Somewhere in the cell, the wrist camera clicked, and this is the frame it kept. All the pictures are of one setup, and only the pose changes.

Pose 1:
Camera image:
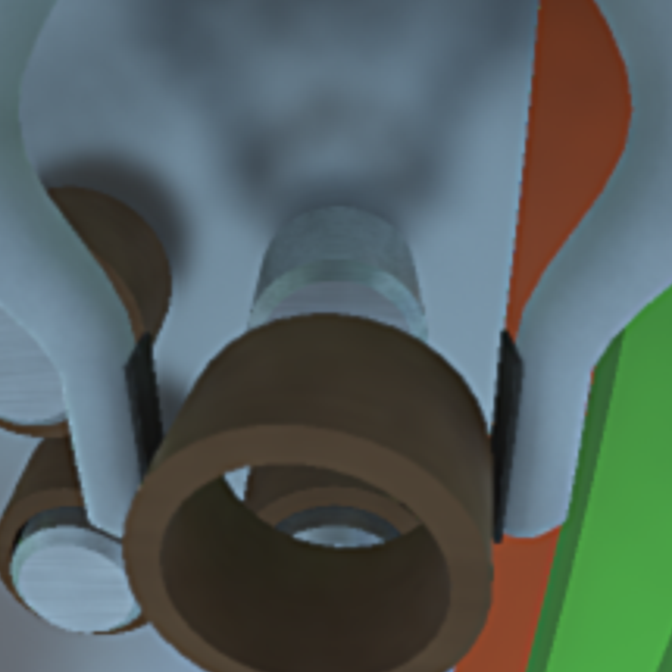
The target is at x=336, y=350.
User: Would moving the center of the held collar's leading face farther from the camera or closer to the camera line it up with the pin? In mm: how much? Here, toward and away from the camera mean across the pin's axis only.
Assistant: closer, 0.8 mm
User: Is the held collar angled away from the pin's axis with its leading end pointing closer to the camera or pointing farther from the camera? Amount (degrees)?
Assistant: 0°
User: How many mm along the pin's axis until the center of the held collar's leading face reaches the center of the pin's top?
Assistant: 21.8 mm

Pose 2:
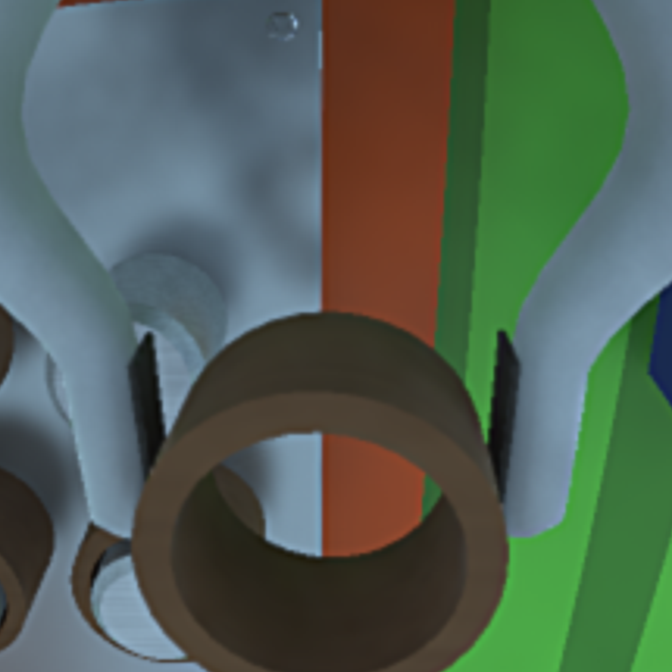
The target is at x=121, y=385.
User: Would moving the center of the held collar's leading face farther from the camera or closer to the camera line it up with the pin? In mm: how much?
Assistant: farther, 12.1 mm
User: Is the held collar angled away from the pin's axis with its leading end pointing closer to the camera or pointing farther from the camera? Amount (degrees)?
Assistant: farther, 2°
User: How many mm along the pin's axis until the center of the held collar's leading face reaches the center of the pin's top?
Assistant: 25.3 mm
